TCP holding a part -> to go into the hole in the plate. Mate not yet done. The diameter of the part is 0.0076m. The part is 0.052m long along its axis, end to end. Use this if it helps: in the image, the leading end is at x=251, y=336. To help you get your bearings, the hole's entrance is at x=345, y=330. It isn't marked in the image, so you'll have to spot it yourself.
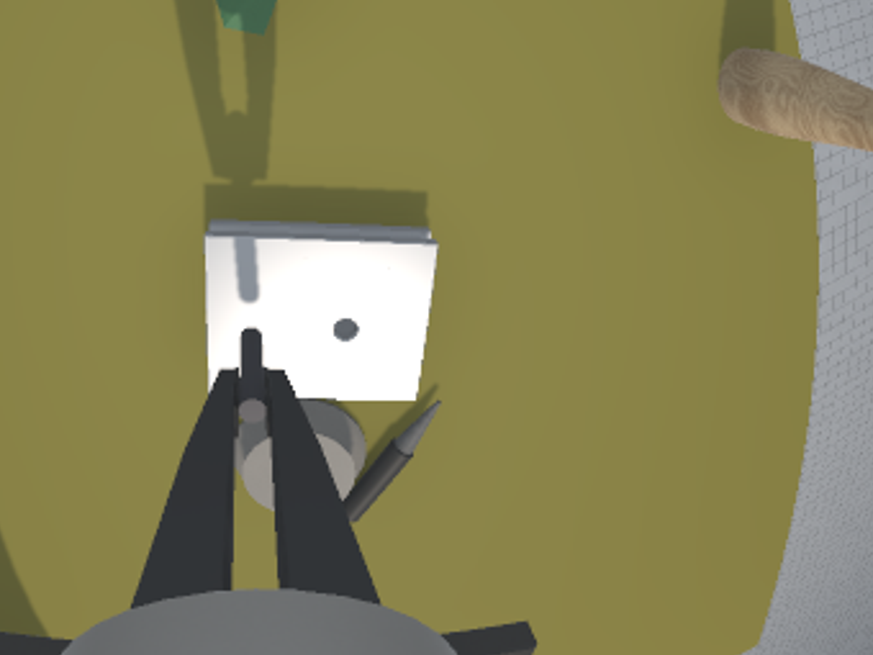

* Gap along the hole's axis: 13 mm
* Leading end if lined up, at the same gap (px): x=348, y=347
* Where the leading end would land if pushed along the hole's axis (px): x=253, y=319
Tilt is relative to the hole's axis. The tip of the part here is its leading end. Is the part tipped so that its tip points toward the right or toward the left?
Its tip points toward the left.
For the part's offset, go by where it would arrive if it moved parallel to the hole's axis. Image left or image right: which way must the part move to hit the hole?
Image right
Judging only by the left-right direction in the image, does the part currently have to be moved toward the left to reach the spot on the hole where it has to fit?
No
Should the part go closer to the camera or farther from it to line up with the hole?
Farther
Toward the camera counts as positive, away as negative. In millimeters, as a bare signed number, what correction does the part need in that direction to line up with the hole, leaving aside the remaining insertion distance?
-4
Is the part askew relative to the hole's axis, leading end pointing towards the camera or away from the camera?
Away
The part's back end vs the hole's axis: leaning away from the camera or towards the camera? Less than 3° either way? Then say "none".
Towards
